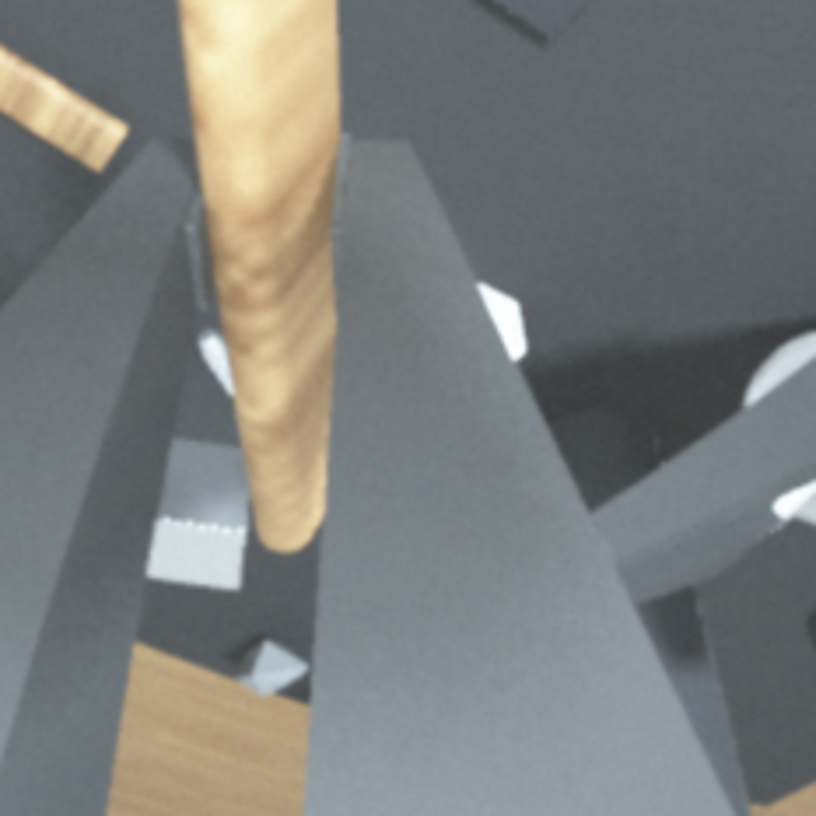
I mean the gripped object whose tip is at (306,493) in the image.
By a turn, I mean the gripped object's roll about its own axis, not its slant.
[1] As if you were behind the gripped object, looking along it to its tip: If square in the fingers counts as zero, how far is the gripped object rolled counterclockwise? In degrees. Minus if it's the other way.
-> -23.1

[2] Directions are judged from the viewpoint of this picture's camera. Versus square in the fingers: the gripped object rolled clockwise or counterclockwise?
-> clockwise
